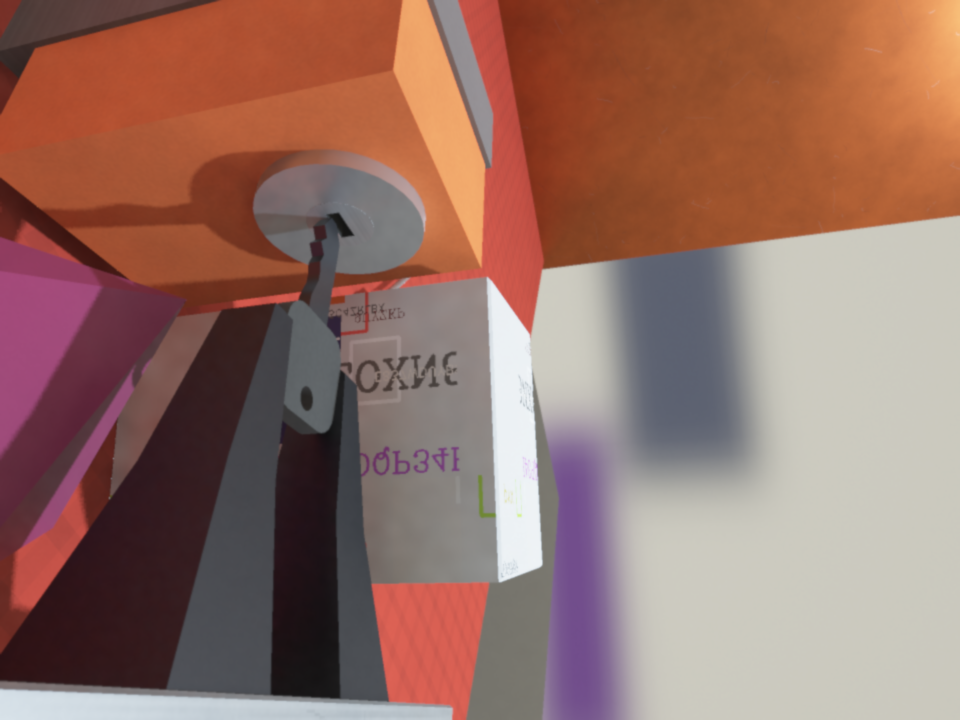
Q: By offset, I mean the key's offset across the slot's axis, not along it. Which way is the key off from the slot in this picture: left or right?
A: left

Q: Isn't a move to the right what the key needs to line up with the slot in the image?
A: Yes
